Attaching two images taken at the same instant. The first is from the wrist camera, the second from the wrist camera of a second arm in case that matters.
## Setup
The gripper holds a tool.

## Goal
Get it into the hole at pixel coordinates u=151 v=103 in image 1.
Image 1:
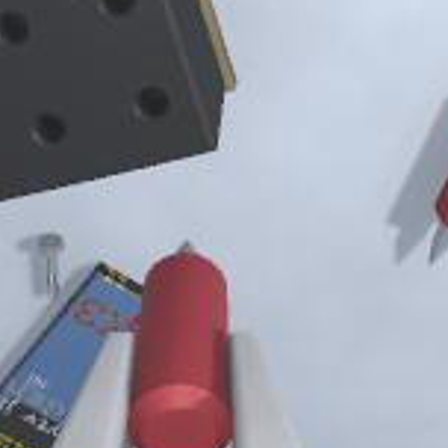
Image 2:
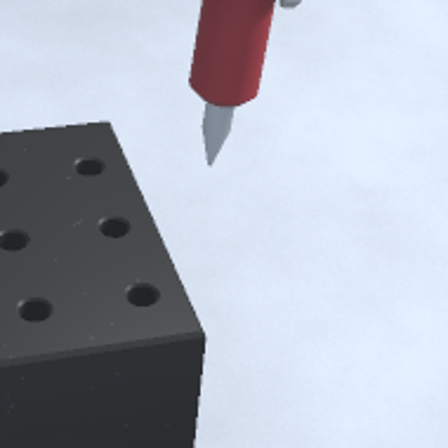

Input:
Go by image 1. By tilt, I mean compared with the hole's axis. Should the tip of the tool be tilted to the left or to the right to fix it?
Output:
The tip should be tilted to the right.
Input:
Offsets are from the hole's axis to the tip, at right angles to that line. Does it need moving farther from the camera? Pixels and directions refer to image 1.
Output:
No.
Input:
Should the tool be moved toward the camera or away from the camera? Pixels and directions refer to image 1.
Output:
toward the camera
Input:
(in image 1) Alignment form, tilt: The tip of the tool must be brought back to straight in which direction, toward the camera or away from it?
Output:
The tip must be brought back 6.0° toward the camera.
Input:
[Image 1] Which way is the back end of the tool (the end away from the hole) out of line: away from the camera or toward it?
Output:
Toward it
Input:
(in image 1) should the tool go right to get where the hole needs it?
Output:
no
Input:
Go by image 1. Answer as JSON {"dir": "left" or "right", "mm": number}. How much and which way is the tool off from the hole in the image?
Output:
{"dir": "right", "mm": 12.2}
